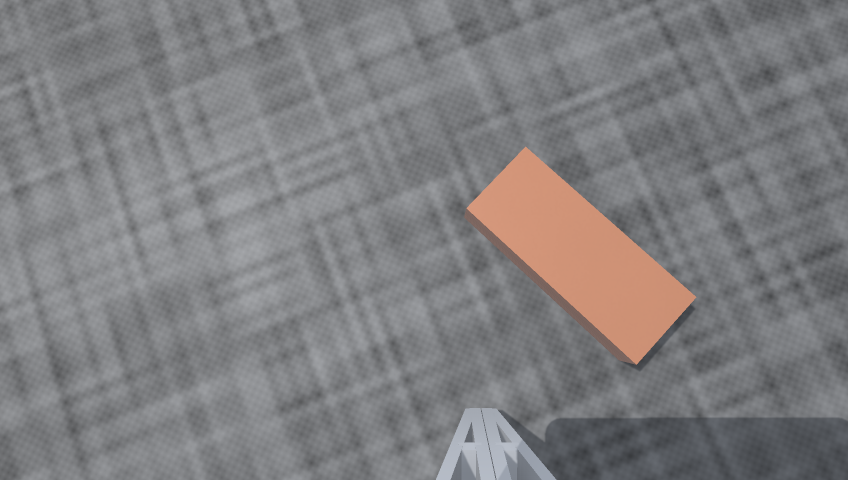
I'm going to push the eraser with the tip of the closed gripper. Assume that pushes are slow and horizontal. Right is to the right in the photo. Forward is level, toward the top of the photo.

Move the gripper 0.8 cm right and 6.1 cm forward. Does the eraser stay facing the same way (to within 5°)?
No

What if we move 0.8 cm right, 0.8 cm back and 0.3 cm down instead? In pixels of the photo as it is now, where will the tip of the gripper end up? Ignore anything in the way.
[513, 449]
